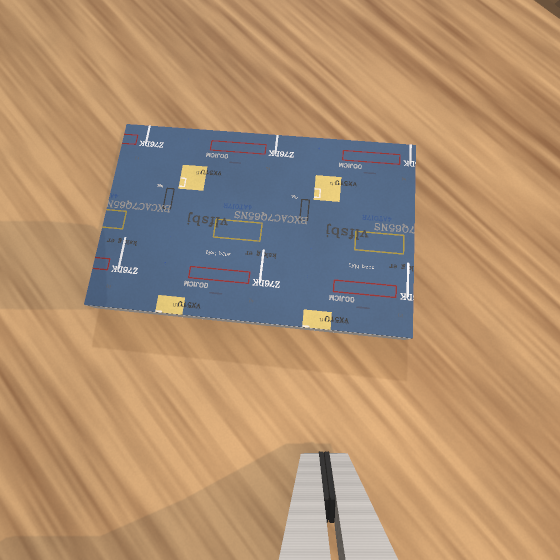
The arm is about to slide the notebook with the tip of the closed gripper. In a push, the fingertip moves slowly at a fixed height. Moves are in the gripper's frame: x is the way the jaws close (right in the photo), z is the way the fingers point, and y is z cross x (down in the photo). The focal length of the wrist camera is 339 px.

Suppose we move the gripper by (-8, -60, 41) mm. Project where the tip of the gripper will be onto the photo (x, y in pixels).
(298, 274)

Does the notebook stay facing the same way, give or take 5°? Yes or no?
No

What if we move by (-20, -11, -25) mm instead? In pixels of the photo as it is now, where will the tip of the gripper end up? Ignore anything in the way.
(265, 510)

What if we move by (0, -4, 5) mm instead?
(322, 445)

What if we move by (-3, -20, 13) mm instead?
(312, 397)
